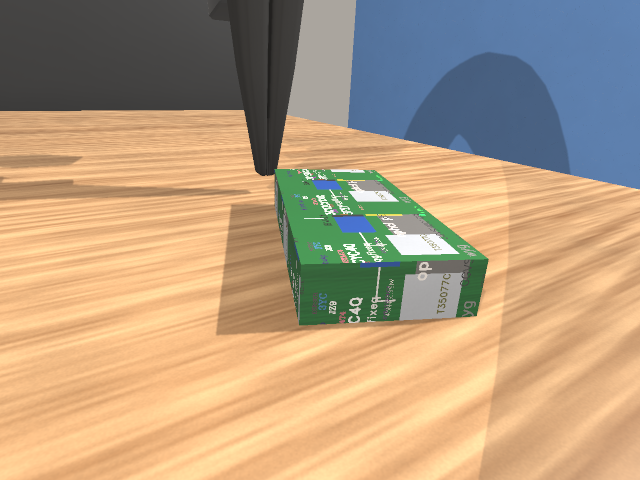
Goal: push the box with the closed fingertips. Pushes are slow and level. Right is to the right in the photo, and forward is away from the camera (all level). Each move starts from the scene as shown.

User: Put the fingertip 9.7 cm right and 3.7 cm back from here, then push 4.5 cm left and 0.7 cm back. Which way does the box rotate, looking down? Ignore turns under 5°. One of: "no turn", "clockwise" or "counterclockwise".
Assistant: counterclockwise

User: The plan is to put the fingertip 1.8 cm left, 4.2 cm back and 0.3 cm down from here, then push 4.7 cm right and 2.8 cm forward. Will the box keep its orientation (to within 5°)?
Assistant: No.

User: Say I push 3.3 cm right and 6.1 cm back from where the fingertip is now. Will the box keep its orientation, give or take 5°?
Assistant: Yes
